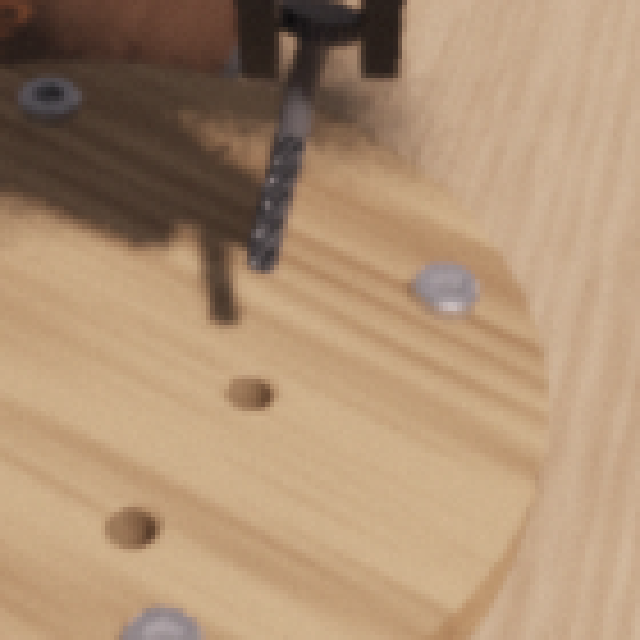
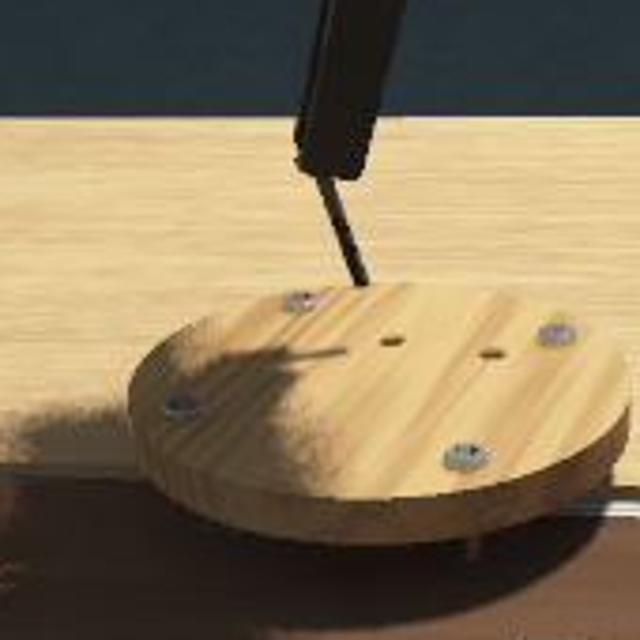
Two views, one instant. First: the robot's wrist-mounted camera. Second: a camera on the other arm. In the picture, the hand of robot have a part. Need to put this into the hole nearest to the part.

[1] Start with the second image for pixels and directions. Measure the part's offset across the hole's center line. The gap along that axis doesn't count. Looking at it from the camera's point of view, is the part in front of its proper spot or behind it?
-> front
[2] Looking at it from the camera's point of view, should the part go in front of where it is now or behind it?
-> behind
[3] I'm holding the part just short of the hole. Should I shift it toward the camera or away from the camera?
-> I should shift it away from the camera.
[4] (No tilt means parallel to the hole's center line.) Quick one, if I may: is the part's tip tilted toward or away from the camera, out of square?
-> Toward
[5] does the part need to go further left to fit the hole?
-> no
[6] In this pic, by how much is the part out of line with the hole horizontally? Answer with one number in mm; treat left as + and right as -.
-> +4.5 mm
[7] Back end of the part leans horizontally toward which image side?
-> Left
